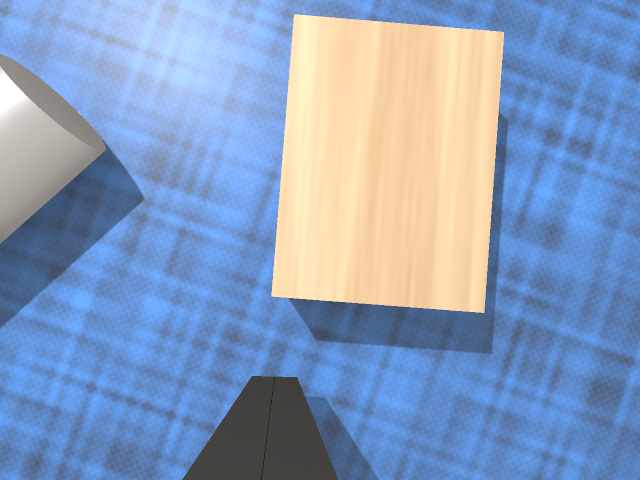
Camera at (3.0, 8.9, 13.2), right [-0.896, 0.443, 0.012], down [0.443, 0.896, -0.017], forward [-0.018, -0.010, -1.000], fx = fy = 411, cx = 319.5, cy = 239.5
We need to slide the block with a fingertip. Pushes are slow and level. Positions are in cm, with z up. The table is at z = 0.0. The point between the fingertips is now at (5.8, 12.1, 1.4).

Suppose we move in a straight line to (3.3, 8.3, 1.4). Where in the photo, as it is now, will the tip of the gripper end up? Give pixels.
(294, 233)

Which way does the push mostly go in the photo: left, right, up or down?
up

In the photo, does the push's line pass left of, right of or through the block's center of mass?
Left of it

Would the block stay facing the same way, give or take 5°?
No

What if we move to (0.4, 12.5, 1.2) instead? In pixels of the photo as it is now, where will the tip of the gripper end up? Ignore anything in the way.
(448, 317)
